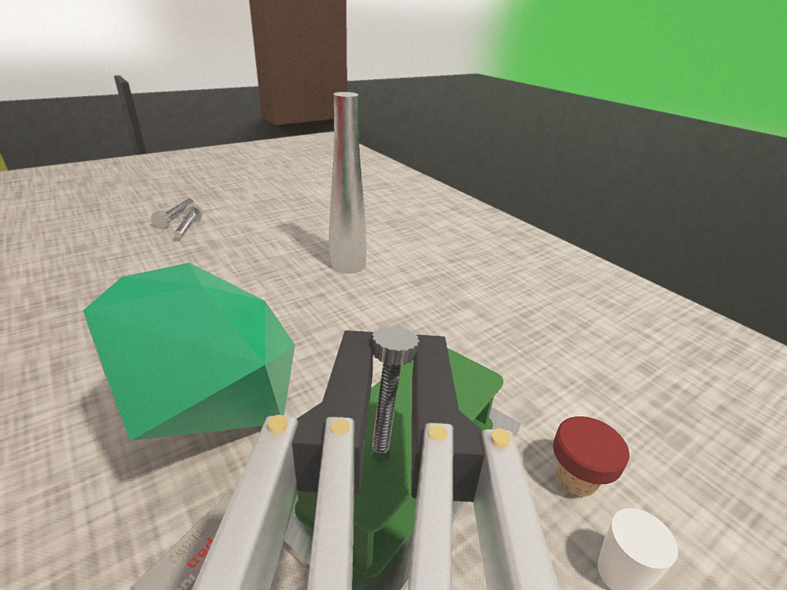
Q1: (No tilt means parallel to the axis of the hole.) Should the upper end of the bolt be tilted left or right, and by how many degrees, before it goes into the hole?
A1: Left, 4 degrees

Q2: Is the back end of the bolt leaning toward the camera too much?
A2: No
